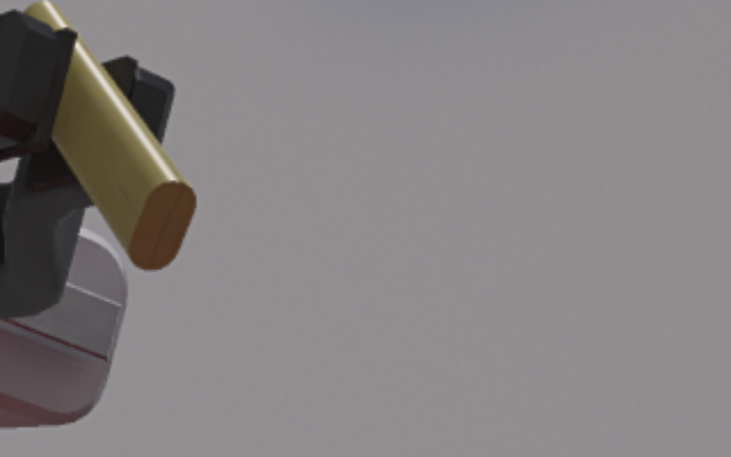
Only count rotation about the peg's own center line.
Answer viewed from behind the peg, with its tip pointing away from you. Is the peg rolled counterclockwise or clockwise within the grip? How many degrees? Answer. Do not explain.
clockwise, 10°
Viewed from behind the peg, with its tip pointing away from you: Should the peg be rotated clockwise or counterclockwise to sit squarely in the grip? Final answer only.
counterclockwise
